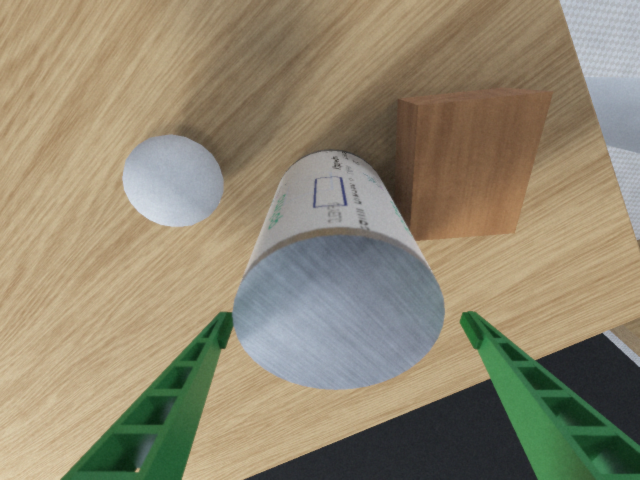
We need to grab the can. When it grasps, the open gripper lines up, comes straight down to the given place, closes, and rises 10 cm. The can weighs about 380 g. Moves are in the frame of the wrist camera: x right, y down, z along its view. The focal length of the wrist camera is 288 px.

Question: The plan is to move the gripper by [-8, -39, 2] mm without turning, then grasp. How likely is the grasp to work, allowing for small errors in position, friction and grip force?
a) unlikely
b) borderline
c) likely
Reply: b

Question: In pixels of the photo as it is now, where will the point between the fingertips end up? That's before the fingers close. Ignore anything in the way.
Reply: [326, 224]
